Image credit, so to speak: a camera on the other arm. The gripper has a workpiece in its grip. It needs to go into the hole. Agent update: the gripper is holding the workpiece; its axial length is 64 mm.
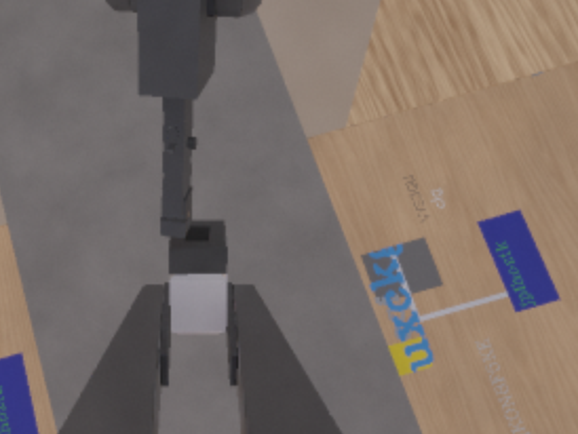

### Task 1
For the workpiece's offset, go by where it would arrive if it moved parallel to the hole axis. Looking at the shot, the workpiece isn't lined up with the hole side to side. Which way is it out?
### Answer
Left
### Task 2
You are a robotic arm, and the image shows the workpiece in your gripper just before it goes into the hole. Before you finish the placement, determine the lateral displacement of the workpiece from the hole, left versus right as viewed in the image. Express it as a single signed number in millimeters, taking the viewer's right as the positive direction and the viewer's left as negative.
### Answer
-5 mm
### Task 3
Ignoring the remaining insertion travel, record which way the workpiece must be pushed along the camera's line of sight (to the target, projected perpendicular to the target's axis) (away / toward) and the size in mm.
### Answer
Away, 9 mm
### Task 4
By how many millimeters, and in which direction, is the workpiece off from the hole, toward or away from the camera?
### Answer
9 mm toward the camera
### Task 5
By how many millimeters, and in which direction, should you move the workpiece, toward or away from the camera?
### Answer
9 mm away from the camera
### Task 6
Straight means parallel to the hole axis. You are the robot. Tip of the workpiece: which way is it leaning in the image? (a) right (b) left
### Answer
b
